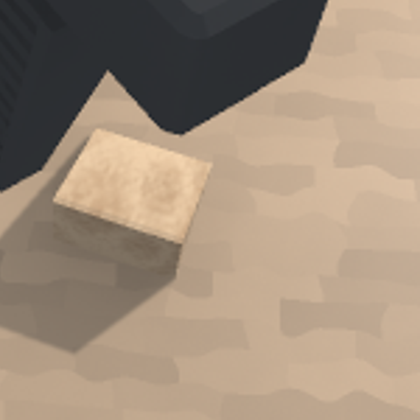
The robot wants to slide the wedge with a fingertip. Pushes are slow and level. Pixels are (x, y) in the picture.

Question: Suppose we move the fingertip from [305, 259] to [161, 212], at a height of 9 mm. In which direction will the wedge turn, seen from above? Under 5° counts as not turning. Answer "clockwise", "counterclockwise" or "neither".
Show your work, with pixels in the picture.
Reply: In the picture, it goes mostly left.
The center of mass is at [129, 204].
The push's line passes through the center of mass.
Pushing left, through the center of mass, slides it with almost no turn.
Answer: neither
